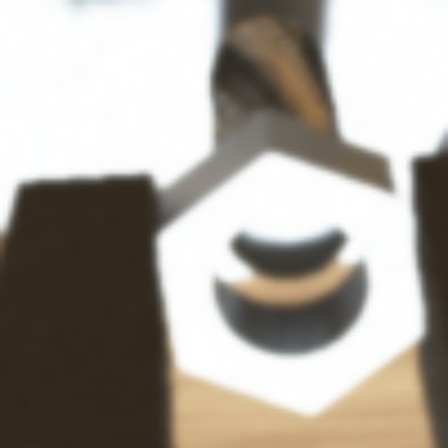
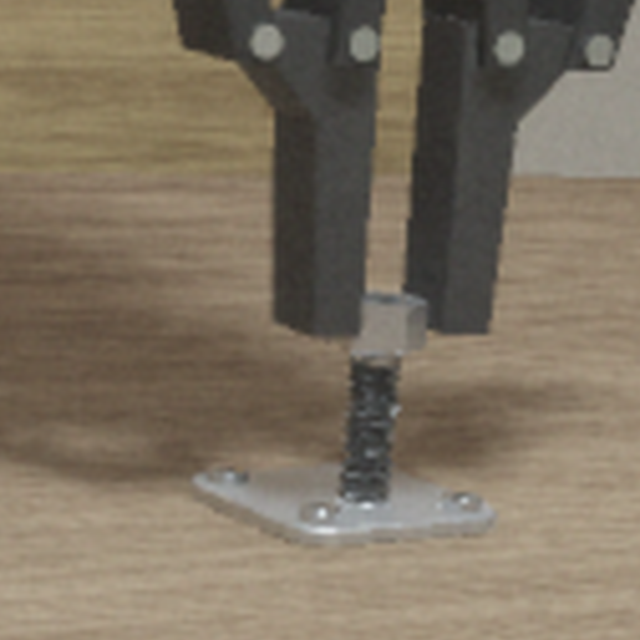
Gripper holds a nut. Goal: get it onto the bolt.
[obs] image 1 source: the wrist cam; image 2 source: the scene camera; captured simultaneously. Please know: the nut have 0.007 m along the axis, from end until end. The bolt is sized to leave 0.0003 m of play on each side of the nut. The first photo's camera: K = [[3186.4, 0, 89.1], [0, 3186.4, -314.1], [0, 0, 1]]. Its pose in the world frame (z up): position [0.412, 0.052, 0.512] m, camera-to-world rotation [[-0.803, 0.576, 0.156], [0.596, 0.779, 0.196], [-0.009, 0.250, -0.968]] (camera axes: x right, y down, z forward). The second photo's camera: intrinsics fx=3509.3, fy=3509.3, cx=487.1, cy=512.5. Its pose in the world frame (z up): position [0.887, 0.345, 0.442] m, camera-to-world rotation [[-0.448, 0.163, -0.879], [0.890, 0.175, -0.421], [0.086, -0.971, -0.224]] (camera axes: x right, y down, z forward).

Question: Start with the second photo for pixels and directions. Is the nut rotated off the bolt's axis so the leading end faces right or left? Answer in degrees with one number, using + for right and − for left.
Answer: 0
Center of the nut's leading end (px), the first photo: (284, 230)
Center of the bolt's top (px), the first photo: (286, 220)
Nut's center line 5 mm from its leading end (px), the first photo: (289, 270)
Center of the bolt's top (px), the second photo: (375, 354)
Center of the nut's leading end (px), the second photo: (374, 344)
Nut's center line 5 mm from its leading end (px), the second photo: (377, 310)
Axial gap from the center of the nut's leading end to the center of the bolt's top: 1 mm
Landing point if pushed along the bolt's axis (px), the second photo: (374, 354)
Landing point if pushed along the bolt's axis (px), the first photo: (283, 220)

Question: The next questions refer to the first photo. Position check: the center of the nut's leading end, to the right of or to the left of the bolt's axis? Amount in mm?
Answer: 0 mm
